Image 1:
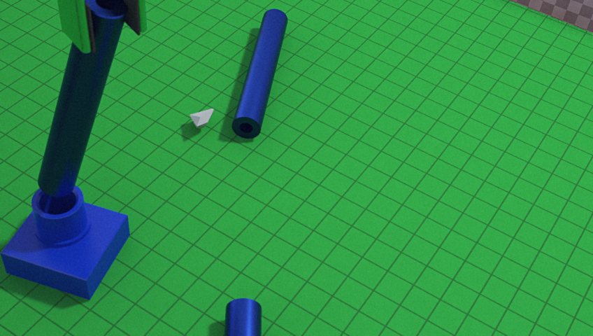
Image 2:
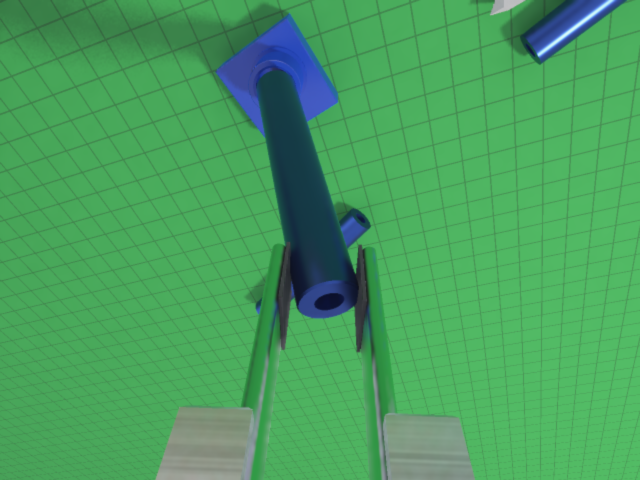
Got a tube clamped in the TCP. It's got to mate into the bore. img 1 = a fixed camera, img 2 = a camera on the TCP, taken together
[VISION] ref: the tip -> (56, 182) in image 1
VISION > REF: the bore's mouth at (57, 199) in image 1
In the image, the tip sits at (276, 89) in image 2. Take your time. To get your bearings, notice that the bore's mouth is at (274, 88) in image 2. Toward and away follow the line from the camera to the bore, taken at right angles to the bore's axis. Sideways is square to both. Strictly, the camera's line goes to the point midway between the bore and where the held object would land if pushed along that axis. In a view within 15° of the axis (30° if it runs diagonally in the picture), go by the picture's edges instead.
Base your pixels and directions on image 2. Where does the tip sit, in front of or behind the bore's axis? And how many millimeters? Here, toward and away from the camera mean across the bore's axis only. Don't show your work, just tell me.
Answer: In front, 3 mm
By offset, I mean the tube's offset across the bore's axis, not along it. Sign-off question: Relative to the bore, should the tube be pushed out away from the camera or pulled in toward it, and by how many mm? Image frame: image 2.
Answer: Out away from the camera, 3 mm
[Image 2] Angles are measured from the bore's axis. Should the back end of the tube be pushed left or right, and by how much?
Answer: Left, 17°
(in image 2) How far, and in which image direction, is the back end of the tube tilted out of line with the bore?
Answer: 17° to the right
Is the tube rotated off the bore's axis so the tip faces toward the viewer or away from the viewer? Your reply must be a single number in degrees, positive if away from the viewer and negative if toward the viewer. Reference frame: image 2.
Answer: -6
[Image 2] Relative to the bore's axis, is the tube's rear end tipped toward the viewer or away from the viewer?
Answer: Away
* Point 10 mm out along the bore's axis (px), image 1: (55, 187)
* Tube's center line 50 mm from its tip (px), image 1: (72, 124)
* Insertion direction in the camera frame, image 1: [-0.07, 0.70, 0.71]
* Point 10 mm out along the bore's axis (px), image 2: (272, 93)
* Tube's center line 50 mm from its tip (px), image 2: (290, 145)
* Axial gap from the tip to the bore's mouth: 11 mm
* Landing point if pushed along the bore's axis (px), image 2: (278, 83)
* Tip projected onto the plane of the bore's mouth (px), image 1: (58, 195)
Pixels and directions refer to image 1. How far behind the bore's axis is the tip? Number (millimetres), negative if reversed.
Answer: 3
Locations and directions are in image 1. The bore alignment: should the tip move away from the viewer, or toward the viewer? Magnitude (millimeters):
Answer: Toward, 3 mm
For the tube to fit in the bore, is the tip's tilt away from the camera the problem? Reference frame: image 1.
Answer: Yes
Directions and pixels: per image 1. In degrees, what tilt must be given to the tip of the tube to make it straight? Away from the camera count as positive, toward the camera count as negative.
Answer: -7°
